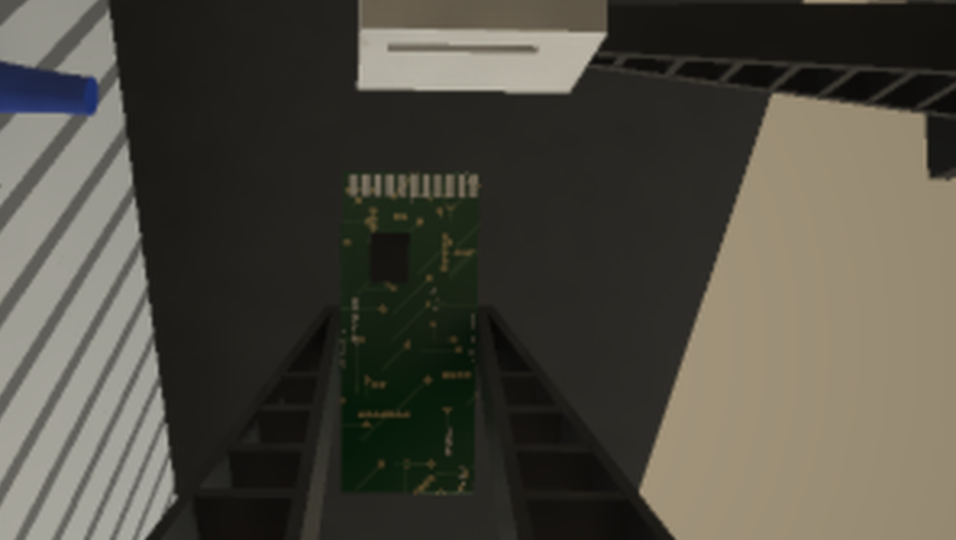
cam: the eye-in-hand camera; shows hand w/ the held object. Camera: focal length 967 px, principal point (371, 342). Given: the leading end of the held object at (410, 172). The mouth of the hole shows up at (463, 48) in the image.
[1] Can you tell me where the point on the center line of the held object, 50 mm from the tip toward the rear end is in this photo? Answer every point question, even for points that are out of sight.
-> (407, 465)

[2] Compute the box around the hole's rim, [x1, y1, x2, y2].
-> [387, 43, 540, 53]

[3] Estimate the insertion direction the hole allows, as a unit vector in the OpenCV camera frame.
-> [0.01, -0.99, 0.11]

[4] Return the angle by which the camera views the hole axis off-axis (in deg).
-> 67°

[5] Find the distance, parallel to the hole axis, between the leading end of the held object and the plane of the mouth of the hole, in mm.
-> 18.5 mm

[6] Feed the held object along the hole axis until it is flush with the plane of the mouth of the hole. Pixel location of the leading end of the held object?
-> (411, 65)

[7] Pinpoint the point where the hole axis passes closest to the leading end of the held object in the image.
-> (463, 160)

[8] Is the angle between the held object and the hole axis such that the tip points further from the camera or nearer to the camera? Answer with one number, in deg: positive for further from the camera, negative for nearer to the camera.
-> -13

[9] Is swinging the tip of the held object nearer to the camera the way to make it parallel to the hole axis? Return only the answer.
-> no

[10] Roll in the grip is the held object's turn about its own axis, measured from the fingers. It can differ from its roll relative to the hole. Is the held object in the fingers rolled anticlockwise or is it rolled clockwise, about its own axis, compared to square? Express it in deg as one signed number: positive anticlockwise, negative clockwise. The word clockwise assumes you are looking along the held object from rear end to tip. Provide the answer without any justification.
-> -6

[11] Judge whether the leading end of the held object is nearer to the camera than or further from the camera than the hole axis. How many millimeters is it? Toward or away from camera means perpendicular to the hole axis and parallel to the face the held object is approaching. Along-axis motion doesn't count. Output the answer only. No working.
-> further, 6.7 mm

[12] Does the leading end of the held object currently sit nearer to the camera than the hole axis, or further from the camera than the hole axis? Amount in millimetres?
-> further, 6.7 mm

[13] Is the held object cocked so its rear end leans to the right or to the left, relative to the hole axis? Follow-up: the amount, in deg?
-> left, 1°

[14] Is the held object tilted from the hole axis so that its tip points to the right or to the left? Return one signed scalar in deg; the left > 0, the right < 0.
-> -1
